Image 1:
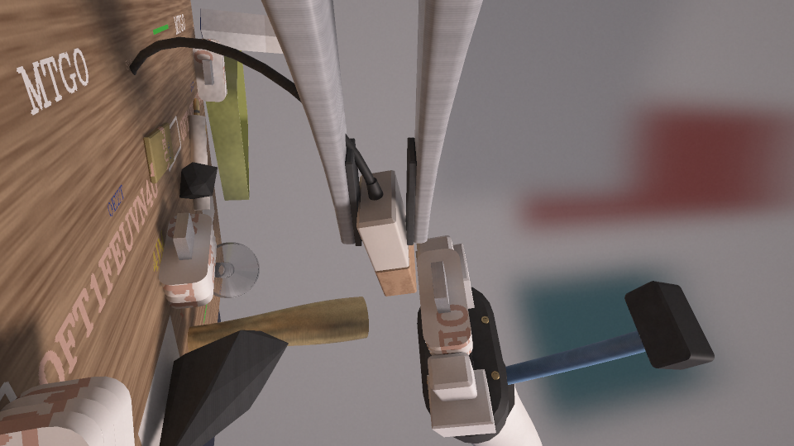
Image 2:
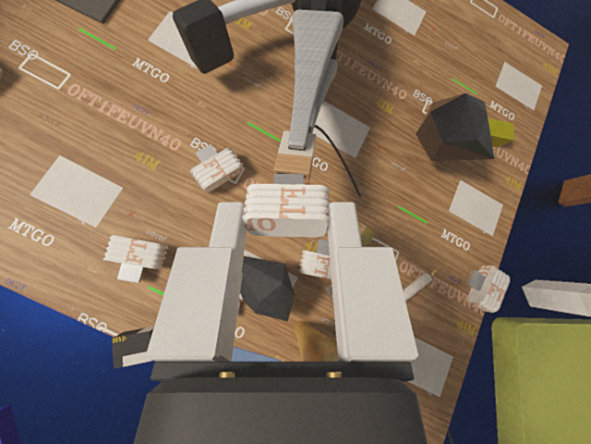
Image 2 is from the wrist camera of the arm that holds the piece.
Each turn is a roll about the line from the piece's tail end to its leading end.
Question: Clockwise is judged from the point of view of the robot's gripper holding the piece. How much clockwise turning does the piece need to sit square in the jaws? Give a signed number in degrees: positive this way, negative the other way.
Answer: 0

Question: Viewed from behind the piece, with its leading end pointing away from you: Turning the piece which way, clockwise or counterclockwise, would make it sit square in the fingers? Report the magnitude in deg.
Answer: 0°

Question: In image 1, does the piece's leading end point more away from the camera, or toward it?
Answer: Toward
